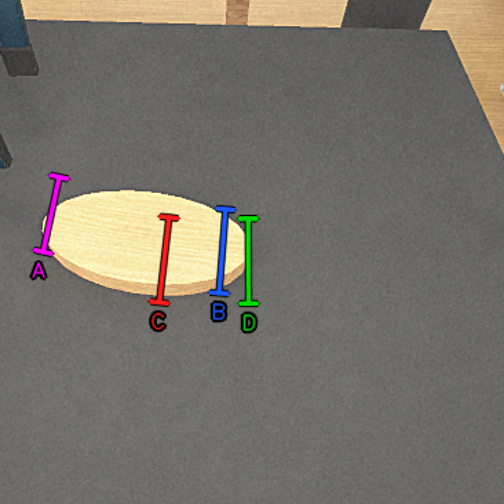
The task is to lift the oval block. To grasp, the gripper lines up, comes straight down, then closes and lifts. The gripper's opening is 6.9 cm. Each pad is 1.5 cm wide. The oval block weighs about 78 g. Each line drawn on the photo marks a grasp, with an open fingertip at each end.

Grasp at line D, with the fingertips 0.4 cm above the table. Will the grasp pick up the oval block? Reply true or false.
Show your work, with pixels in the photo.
Open fingertips: [248, 303] and [248, 218]
Way in: clear.
The fingers overlap it by 1.1 cm from their tips.
They only catch its edge, so the first finger pushes it aside.
Answer: false
